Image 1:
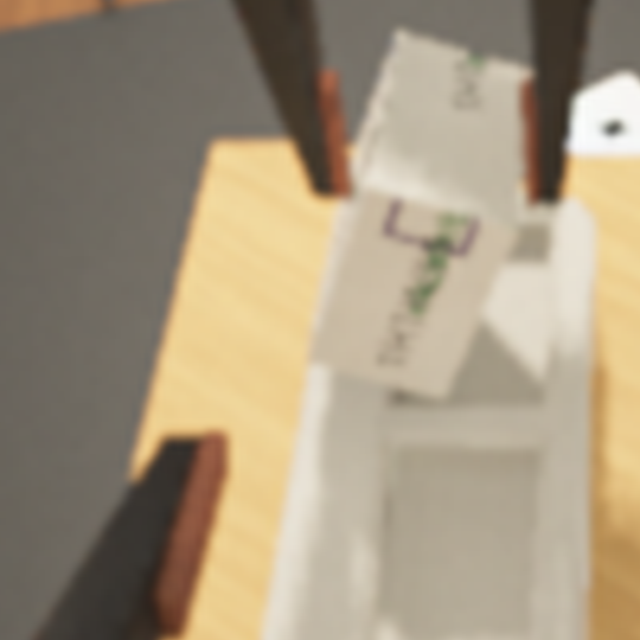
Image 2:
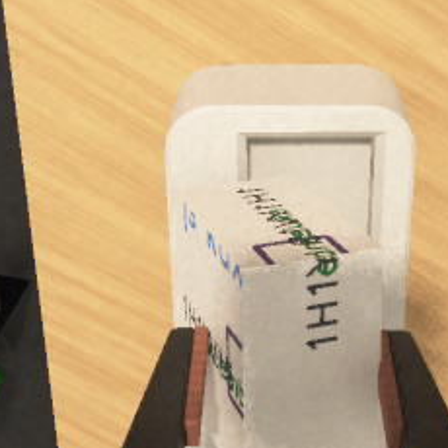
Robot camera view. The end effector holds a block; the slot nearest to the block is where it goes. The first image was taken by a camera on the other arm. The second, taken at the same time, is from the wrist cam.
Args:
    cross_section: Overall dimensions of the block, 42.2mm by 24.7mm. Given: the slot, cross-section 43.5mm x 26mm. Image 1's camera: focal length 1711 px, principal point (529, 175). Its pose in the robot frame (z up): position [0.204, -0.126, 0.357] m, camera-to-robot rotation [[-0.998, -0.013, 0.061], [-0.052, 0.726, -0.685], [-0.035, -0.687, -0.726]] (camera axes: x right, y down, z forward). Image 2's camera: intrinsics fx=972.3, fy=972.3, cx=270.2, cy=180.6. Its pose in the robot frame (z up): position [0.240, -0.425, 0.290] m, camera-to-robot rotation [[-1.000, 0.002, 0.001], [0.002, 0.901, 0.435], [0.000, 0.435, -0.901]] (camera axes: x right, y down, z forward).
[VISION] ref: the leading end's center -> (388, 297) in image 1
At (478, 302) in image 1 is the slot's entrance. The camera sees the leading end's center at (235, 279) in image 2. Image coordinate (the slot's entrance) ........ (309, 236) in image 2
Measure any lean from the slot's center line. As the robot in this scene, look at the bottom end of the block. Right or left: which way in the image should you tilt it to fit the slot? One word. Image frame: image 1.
right
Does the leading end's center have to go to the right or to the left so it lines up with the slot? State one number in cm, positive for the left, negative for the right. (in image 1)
-1.6
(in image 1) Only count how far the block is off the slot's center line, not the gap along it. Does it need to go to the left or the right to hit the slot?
right
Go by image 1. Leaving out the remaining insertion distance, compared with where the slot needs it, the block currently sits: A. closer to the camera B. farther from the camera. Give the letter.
A
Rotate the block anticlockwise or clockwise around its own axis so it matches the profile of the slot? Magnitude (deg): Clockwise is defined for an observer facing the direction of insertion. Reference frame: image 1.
anticlockwise, 1°
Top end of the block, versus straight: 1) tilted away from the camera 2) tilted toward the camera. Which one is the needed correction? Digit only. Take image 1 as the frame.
2
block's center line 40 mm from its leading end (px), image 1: (453, 132)
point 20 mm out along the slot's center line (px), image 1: (471, 230)
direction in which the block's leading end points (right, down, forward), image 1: [-0.32, 0.72, 0.61]
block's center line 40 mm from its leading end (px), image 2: (310, 371)
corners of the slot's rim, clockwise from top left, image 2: (246, 141), (376, 140), (367, 323), (249, 323)
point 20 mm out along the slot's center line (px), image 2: (313, 287)
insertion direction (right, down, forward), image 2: [0.00, -0.43, 0.90]
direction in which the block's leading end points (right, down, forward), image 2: [-0.35, -0.29, 0.89]
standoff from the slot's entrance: 0.8 cm
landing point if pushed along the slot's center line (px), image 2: (236, 259)
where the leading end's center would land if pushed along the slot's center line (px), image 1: (392, 324)
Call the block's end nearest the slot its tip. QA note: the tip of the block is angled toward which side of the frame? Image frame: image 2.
Left
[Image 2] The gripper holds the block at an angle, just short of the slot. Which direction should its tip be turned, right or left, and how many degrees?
Right, 20 degrees
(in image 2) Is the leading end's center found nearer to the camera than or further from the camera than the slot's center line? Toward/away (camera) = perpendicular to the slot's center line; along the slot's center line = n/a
further
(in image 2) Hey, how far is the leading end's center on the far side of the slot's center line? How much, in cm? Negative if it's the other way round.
0.6
